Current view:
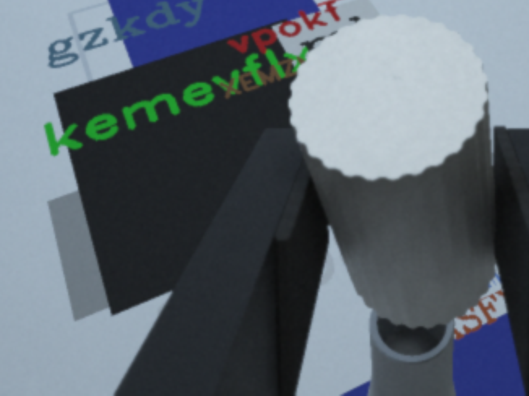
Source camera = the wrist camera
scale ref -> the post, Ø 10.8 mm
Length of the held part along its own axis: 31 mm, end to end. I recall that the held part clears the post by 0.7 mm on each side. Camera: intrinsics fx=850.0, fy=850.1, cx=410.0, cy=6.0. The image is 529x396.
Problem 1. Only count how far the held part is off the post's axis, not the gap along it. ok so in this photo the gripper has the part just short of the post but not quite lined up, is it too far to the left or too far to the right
too far to the right
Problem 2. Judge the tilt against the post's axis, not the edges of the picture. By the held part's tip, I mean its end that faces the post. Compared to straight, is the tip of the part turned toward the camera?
No
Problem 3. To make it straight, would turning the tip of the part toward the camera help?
Yes
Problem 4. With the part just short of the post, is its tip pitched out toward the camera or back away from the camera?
Back away from the camera
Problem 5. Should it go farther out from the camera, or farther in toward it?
Farther out from the camera, 1.1 mm.
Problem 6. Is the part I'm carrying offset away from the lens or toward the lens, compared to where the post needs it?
It's offset toward the lens.
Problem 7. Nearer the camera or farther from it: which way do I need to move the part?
Farther from it.
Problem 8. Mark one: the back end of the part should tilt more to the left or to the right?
right
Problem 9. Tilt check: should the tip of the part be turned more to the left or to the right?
left
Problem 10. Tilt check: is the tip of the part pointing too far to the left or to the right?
right
